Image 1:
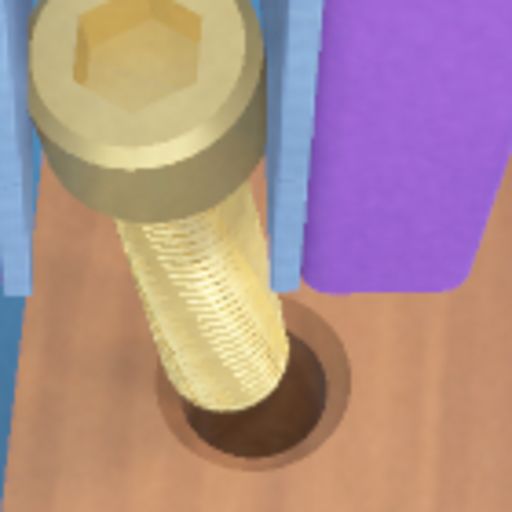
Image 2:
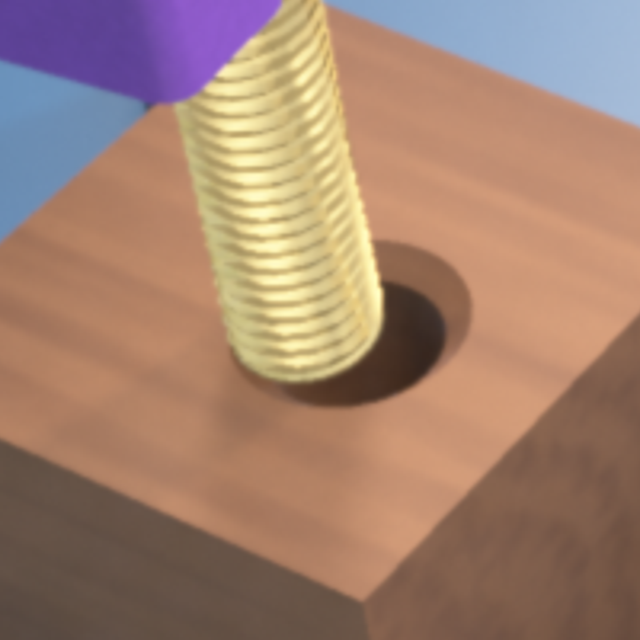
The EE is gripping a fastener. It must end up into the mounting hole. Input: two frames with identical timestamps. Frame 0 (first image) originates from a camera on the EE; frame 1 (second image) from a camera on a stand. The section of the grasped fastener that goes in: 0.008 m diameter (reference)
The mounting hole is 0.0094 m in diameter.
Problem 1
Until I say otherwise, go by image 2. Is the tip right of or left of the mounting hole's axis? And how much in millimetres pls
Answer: left, 2.2 mm

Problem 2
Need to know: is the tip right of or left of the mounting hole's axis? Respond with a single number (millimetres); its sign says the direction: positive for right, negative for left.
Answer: -2.2

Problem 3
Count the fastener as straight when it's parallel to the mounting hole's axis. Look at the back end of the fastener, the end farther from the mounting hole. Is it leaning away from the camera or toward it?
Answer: Toward it

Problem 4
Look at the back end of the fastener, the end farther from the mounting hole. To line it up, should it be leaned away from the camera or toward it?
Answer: Away
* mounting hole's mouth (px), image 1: (253, 380)
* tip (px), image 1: (226, 355)
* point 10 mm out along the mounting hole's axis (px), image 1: (251, 313)
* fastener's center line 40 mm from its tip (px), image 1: (145, 75)
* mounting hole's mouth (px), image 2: (350, 322)
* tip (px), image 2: (306, 327)
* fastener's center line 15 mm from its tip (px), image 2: (264, 131)
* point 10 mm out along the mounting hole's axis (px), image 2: (324, 179)
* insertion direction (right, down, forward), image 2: [-0.01, 0.79, 0.62]
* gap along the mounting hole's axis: 0.5 mm
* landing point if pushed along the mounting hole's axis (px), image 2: (308, 334)
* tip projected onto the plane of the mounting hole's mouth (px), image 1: (226, 359)

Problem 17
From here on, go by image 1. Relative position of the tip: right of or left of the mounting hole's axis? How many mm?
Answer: left, 1.6 mm

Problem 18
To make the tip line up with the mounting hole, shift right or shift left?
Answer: right
